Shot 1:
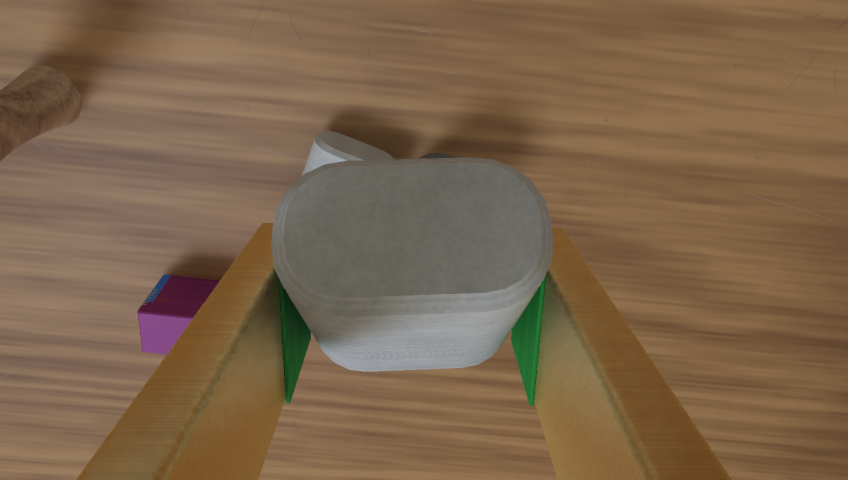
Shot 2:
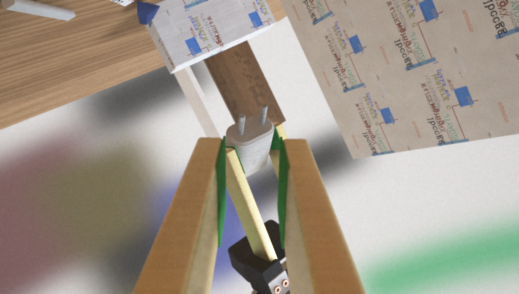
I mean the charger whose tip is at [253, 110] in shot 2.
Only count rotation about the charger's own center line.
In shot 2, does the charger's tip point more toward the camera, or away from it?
Toward
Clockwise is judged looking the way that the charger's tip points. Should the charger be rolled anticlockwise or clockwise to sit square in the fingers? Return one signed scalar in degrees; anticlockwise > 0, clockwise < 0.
-3
